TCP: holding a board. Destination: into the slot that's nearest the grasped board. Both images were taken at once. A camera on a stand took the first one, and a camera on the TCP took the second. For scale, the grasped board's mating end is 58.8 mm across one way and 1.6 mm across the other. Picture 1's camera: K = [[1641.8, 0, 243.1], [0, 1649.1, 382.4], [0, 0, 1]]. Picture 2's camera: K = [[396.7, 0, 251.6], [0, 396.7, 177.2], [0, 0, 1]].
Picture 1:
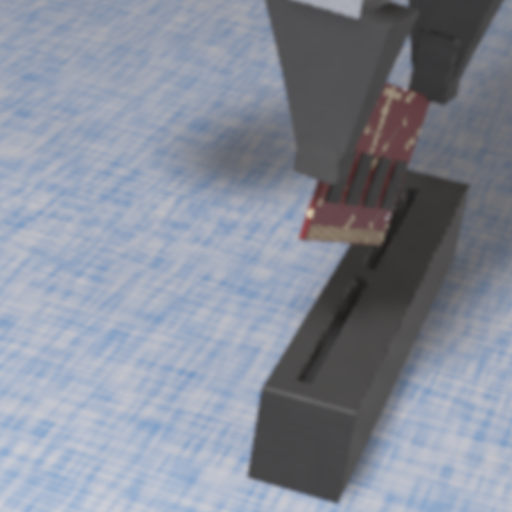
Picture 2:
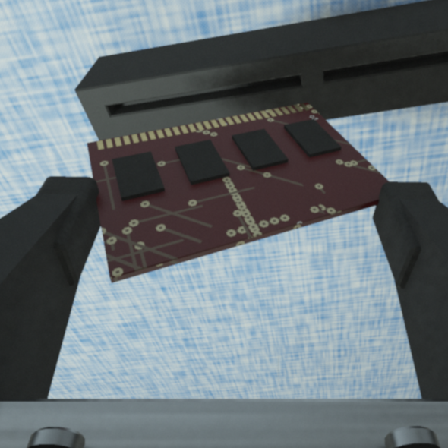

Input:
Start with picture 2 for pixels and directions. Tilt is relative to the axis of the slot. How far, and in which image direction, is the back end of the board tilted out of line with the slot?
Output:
22° to the right
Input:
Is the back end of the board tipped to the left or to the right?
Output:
right
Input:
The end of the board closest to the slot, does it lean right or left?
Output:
It leans left.
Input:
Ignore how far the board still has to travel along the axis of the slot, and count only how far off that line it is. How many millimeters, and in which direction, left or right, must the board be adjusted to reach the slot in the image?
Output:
2.4 mm, left
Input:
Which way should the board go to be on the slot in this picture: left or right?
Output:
left
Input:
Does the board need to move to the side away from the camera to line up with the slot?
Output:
Yes
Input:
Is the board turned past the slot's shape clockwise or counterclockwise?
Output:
clockwise
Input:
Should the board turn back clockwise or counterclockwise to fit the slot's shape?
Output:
counterclockwise
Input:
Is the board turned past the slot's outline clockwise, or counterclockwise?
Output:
clockwise
